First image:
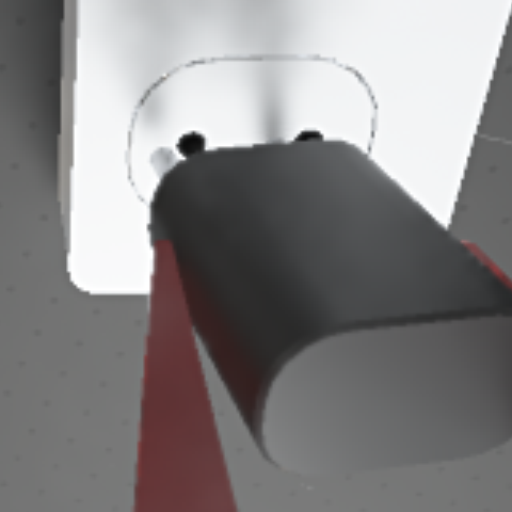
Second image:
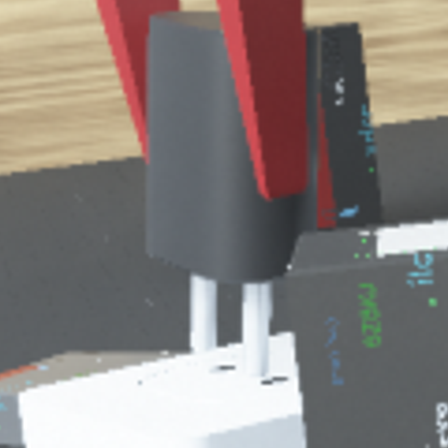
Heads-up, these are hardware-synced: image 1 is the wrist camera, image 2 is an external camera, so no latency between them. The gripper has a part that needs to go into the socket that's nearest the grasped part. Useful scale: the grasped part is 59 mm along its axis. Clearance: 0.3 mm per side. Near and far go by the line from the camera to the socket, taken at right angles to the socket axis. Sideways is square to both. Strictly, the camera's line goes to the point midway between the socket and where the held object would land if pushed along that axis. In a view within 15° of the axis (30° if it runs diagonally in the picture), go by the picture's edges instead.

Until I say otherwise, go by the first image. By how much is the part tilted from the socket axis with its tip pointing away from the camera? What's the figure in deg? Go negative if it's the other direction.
1
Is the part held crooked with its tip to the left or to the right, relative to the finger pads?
left
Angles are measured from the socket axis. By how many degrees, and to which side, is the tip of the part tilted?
9° to the left
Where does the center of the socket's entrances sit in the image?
(249, 143)
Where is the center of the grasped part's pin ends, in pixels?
(218, 152)
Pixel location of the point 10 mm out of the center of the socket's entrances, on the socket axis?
(265, 177)
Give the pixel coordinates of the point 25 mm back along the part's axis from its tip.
(281, 234)
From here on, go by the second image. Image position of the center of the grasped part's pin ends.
(229, 362)
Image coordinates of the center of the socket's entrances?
(248, 374)
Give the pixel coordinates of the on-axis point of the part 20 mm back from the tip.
(230, 248)
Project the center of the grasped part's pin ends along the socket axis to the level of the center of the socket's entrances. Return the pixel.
(230, 371)
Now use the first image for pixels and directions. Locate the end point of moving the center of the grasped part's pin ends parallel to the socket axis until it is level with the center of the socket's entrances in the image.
(215, 147)
